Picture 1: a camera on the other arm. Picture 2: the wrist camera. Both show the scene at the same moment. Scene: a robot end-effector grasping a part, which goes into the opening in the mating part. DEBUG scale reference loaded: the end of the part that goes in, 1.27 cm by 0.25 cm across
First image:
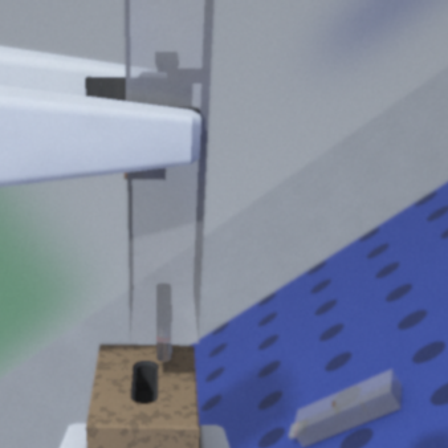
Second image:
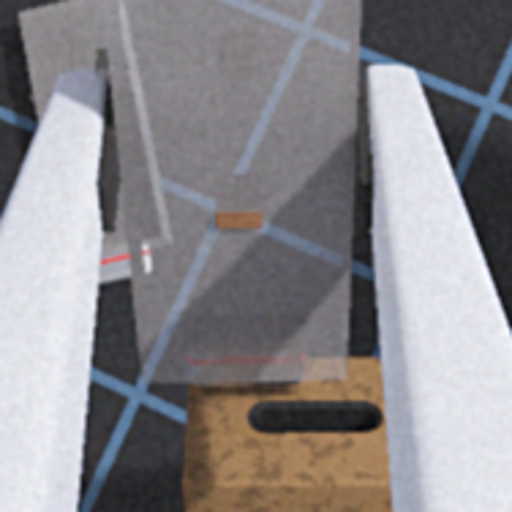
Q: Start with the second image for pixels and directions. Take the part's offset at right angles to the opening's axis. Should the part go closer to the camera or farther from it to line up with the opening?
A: Closer

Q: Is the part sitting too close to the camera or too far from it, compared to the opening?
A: Too far

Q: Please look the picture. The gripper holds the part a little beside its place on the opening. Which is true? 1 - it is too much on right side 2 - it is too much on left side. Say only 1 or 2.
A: 2

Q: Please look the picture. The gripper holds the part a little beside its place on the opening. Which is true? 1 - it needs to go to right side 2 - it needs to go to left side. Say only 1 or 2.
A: 1
